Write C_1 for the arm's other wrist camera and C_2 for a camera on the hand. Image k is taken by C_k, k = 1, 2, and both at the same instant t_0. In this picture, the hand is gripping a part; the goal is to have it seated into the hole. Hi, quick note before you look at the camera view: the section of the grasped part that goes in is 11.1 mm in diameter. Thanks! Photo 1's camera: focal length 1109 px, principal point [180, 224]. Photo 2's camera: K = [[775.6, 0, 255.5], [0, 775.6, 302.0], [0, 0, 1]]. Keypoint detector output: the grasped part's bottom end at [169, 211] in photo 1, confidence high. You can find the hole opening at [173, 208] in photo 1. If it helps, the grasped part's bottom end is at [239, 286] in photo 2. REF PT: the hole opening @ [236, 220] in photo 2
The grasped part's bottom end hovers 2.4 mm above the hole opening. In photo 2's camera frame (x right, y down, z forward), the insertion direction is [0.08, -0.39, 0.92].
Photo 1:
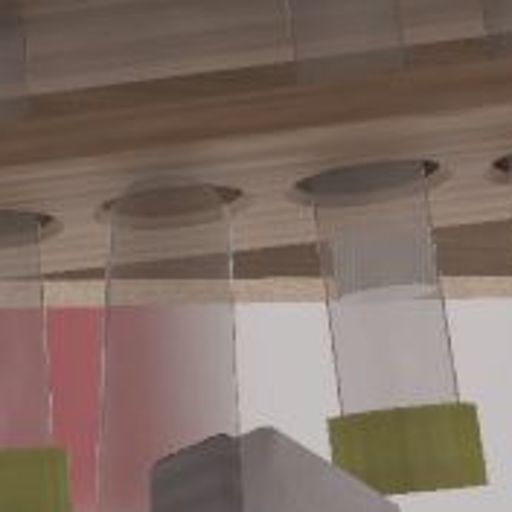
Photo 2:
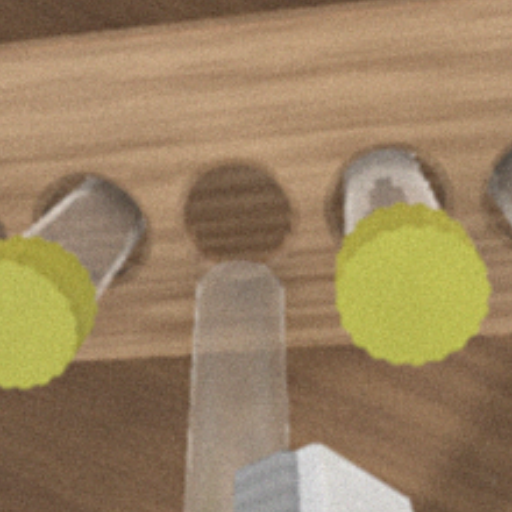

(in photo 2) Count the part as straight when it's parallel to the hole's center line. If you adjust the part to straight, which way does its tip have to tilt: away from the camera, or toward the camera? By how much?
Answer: Away from the camera, 24 degrees

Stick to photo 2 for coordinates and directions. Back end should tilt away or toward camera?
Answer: toward
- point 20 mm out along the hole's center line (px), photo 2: [216, 276]
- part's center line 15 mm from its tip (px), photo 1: [169, 347]
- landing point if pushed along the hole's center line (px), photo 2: [241, 280]

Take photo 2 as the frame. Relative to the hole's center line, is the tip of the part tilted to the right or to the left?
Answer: left

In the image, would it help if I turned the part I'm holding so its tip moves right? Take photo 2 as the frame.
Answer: Yes

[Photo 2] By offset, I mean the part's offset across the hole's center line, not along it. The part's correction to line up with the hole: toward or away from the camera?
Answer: Toward

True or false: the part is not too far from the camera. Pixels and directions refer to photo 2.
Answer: False

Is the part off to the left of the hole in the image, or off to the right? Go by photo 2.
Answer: It's off to the right.

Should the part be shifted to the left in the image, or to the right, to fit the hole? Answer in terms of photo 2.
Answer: It should be shifted to the left.
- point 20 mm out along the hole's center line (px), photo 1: [193, 410]
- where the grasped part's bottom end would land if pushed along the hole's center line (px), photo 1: [166, 186]
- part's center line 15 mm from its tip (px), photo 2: [239, 382]
